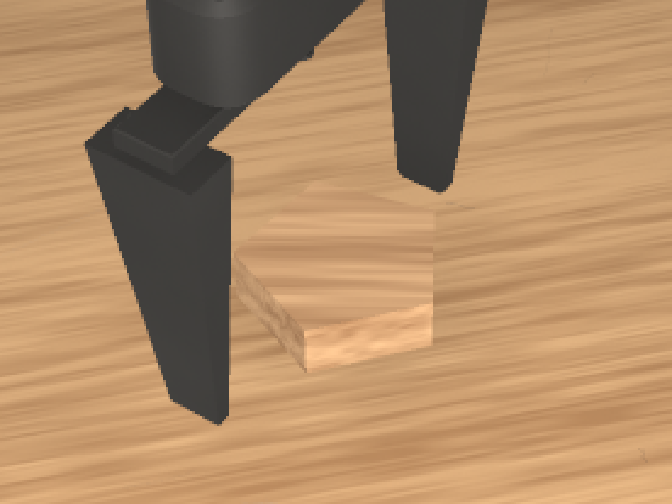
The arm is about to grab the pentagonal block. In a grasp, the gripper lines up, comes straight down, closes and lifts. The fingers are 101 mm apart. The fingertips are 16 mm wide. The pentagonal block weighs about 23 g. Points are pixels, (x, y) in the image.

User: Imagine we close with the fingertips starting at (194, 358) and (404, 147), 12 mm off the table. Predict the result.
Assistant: It's held firmly, and lifts cleanly.
